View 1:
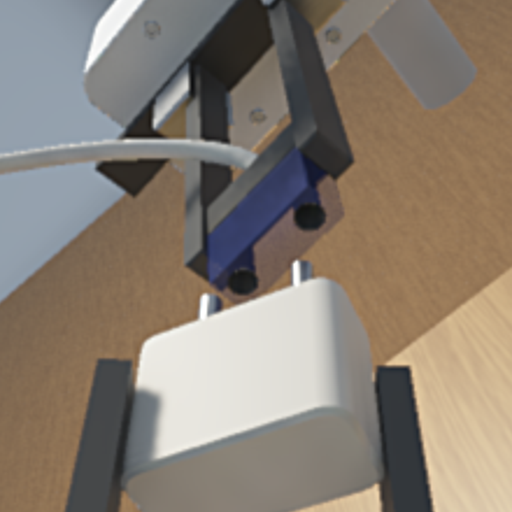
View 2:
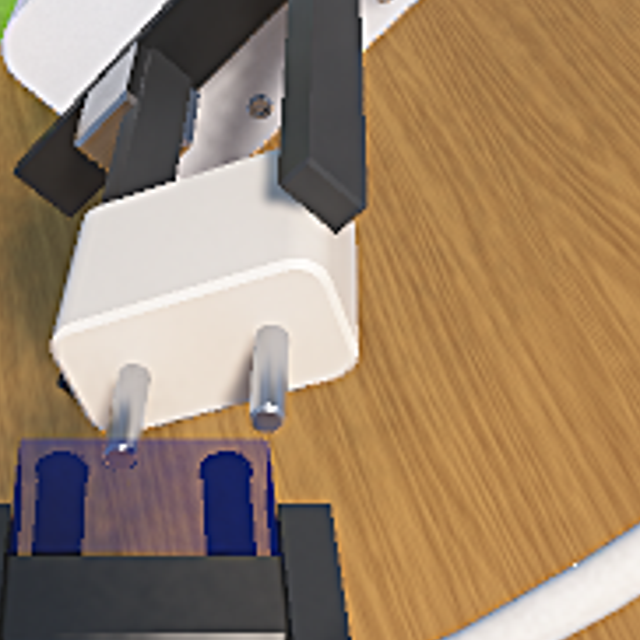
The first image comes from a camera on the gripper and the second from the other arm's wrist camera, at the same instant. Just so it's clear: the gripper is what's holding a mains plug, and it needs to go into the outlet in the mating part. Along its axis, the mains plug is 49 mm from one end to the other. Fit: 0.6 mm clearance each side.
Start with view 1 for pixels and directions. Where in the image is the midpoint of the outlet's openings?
(275, 250)

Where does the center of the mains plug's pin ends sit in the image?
(256, 284)

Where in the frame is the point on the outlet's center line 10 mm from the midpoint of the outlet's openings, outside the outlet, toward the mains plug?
(279, 278)

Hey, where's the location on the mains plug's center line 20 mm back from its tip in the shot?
(254, 354)

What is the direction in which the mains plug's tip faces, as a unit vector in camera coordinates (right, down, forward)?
[0.00, -0.64, 0.77]

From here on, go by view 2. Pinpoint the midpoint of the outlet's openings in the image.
(144, 471)

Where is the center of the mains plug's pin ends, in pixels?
(192, 441)

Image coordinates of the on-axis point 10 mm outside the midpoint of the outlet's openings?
(144, 418)

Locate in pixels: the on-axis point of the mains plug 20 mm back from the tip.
(203, 344)

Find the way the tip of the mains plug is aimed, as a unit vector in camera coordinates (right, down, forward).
[-0.10, 0.64, -0.76]

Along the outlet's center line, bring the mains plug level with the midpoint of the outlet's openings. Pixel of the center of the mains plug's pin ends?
(193, 470)

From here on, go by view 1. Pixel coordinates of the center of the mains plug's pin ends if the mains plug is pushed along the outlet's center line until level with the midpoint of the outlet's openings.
(255, 269)

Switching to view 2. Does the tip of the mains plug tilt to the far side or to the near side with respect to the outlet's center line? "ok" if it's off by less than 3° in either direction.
ok

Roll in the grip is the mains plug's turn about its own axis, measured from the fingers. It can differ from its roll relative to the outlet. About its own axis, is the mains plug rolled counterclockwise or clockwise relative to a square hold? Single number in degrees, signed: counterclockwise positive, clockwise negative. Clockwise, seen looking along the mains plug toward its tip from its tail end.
26

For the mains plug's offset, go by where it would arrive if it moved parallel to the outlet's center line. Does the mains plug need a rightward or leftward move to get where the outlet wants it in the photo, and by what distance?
Leftward, 5.7 mm

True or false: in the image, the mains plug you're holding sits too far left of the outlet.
False

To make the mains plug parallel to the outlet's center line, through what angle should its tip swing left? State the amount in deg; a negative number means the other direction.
-6

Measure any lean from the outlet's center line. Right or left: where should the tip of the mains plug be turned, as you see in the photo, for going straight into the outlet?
right

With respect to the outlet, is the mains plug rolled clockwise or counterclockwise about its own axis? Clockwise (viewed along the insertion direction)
Clockwise

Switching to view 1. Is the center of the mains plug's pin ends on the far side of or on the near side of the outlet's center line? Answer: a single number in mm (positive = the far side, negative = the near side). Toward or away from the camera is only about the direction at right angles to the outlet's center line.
3.7

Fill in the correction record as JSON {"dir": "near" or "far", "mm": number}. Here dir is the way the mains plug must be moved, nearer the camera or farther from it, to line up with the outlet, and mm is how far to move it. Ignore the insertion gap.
{"dir": "near", "mm": 3.7}
